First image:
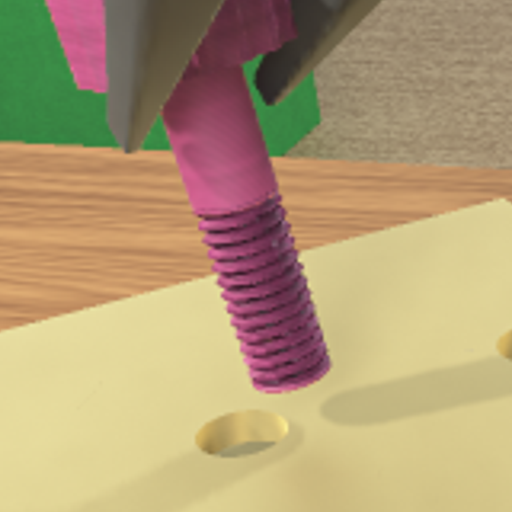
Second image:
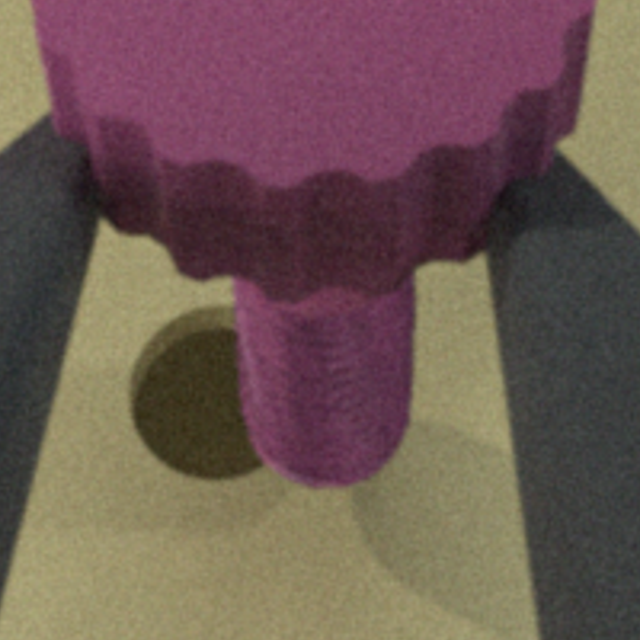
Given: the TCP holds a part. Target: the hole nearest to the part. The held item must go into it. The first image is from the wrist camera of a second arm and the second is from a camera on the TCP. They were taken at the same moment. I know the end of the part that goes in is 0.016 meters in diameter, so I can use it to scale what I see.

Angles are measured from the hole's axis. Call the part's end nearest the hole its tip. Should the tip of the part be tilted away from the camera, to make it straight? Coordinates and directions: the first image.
Yes
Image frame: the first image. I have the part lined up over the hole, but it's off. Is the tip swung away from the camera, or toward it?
Toward the camera.
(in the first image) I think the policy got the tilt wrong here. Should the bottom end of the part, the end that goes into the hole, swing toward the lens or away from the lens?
away
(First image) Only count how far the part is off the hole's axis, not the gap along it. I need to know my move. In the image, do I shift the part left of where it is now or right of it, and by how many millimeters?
Left of it, 12 mm
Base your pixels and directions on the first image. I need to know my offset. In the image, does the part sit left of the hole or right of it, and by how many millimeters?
Right of it, 12 mm
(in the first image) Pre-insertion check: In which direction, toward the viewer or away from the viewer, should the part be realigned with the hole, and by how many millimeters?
Toward the viewer, 2 mm
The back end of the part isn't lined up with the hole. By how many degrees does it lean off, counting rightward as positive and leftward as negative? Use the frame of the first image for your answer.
-6°
